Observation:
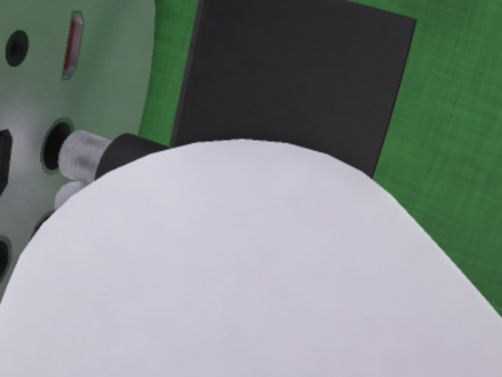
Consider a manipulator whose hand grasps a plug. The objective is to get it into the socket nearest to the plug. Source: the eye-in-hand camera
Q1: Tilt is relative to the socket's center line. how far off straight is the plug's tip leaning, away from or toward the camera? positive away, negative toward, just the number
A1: +7.2°
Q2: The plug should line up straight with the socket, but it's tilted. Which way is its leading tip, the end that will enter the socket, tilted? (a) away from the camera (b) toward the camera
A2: a
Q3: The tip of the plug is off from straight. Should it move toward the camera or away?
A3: toward
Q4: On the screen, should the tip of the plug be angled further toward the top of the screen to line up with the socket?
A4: No
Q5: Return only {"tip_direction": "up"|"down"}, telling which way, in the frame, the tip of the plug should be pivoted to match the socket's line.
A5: {"tip_direction": "down"}
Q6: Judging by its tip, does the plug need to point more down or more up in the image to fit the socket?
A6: down
